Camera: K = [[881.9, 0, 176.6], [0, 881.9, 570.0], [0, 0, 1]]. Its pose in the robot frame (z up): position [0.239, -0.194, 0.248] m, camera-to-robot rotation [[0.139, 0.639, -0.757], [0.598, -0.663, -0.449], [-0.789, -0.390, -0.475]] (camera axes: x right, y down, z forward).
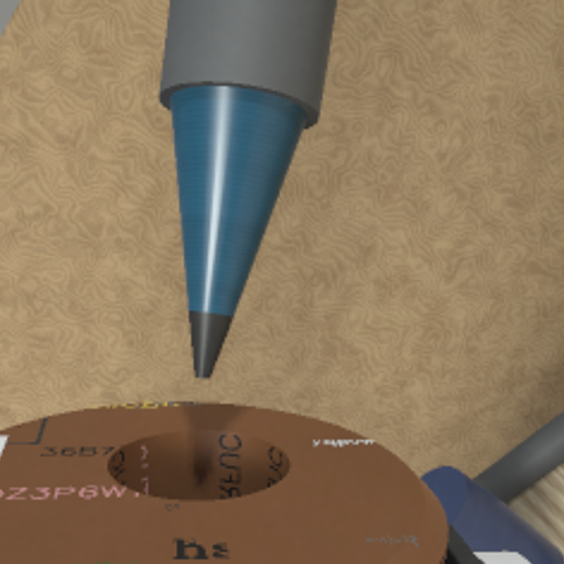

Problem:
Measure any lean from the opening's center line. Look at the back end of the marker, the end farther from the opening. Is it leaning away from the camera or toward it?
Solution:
Away
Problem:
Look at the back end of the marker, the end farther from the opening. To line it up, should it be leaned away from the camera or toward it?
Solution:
Toward it
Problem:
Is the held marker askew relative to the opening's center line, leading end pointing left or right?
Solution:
Left
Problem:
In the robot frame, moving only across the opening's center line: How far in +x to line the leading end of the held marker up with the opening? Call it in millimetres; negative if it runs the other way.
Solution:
-2.8
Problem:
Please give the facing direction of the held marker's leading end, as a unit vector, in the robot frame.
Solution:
[0.43, -0.82, -0.38]
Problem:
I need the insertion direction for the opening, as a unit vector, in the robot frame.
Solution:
[0.19, -0.79, -0.59]
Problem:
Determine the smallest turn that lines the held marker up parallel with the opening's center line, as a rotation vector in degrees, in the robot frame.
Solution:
[11, 11, -11]
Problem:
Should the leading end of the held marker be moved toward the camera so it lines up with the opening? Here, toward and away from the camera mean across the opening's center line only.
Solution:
No
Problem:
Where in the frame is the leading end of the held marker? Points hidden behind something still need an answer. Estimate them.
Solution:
(202, 378)
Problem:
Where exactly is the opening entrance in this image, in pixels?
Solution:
(198, 462)
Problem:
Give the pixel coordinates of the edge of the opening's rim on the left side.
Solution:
(107, 463)
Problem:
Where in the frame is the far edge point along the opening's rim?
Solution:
(198, 430)
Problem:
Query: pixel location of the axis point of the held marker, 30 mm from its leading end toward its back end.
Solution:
(247, 46)
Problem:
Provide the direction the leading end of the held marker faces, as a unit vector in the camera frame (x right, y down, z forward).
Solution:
[-0.13, 0.97, 0.22]
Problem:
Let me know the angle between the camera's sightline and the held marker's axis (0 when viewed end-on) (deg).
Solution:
90°
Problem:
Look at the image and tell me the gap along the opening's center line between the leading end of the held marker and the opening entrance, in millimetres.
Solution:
10.1 mm
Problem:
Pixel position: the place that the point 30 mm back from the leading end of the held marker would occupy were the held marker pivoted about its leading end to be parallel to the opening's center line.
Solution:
(201, 22)
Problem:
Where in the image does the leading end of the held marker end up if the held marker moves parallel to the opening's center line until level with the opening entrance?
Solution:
(202, 472)
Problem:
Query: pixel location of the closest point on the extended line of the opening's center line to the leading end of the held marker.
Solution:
(198, 369)
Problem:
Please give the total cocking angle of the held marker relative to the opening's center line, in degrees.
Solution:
18°
